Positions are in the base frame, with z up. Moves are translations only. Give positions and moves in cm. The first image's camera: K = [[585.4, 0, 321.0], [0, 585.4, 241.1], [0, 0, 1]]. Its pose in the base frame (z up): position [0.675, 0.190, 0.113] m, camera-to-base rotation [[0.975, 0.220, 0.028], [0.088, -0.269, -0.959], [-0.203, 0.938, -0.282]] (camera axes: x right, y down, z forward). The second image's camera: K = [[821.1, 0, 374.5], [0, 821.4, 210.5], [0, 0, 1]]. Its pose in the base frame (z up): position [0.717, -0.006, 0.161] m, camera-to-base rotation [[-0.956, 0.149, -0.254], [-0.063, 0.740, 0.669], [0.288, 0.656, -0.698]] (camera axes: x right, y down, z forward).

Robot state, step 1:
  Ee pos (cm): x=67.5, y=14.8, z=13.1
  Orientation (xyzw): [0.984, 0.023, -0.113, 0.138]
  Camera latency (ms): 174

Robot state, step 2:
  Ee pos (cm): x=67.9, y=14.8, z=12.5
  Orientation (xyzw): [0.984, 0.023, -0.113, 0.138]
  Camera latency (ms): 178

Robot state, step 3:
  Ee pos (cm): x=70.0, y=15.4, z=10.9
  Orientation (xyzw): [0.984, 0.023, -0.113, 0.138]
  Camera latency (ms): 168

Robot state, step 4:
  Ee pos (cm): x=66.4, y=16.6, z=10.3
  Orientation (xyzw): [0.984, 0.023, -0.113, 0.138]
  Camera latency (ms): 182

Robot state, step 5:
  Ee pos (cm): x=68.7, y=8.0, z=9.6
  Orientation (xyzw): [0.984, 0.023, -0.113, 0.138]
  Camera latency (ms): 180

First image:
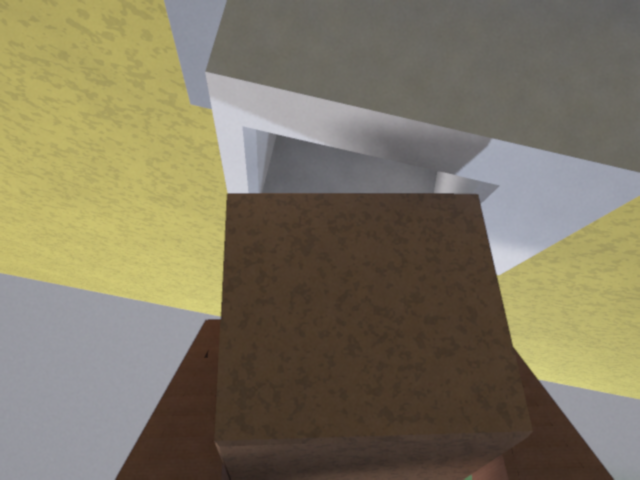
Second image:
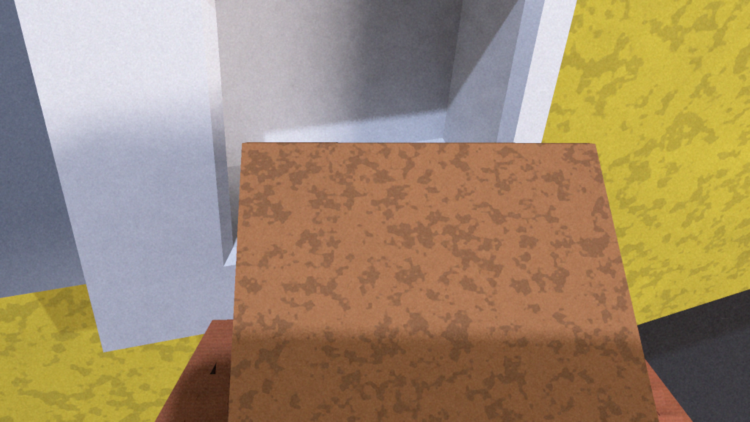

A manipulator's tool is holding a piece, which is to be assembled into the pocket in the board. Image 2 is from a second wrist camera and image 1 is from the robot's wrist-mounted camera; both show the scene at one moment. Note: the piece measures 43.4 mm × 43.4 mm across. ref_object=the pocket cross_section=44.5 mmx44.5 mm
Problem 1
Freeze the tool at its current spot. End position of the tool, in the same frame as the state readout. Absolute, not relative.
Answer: x=68.7, y=8.0, z=9.6

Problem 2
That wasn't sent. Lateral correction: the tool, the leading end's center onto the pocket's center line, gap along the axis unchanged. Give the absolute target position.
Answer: x=68.8, y=7.3, z=9.6

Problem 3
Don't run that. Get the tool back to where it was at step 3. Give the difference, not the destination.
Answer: x=1.3, y=7.4, z=1.3
